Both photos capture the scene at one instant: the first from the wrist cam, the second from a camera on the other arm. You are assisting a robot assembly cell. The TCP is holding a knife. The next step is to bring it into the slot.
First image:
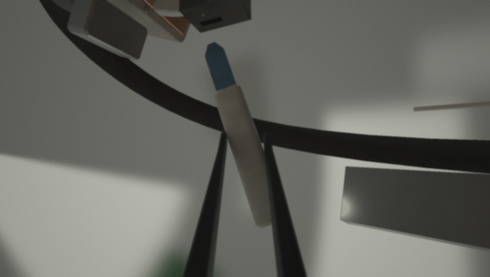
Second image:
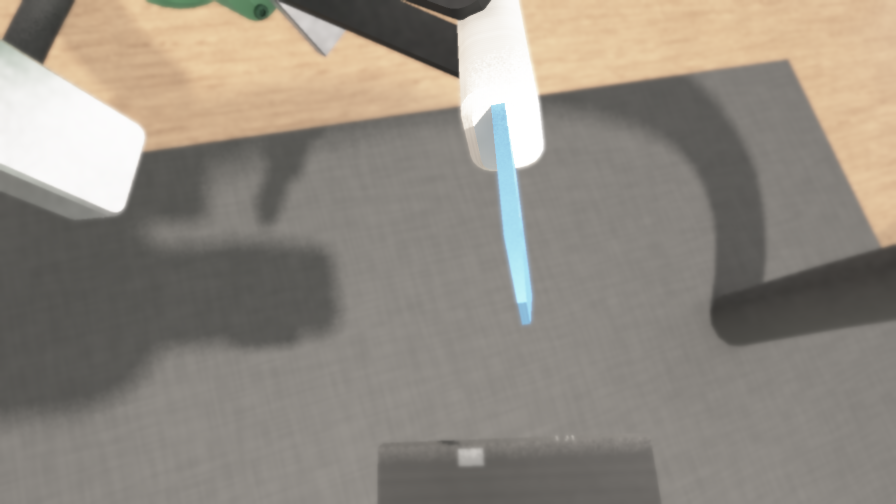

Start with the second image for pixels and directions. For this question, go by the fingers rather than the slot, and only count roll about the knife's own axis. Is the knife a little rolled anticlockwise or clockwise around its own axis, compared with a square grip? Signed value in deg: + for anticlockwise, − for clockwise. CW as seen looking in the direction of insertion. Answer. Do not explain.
+11

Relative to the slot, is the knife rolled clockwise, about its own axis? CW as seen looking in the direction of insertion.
Yes

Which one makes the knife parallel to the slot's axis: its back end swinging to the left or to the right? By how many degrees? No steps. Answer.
Right, 1°

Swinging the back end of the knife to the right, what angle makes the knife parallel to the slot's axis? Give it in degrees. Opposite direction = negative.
+1

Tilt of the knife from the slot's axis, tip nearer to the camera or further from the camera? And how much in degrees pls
Nearer, 18°

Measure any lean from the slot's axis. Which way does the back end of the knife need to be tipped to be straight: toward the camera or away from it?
The back end needs to be tipped toward the camera.
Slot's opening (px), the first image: (211, 21)
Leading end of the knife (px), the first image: (211, 43)
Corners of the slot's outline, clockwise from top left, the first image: (199, 22), (220, 16), (223, 20), (202, 26)
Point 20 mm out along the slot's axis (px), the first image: (211, 47)
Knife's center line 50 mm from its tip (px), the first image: (232, 106)
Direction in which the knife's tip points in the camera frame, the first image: [-0.31, -0.92, 0.23]
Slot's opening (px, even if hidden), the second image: (534, 446)
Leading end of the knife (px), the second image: (524, 313)
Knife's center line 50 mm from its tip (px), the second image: (499, 98)
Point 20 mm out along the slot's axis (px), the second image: (520, 291)
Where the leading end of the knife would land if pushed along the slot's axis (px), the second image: (536, 445)
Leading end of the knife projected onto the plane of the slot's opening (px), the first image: (211, 21)
